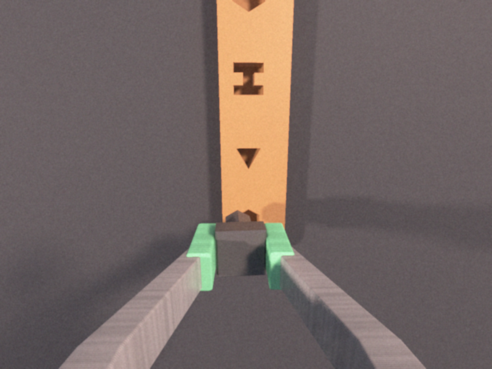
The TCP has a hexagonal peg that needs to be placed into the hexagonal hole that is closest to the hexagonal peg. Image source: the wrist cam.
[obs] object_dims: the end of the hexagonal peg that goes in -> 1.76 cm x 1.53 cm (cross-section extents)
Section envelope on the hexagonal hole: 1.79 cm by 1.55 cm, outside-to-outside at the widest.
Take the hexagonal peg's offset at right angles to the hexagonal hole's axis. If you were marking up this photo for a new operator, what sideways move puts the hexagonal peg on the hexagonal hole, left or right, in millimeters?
Right, 7.4 mm

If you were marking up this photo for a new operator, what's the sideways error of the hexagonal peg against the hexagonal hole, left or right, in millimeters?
Left, 7.4 mm

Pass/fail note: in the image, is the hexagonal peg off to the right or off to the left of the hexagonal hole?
Off to the left

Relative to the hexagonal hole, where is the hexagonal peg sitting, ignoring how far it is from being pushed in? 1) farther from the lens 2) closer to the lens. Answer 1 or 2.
2

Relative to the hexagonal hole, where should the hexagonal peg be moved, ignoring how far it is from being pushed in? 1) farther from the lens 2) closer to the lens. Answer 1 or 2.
1

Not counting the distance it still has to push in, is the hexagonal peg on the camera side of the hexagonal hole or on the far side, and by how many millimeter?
On the camera side, 9.4 mm.
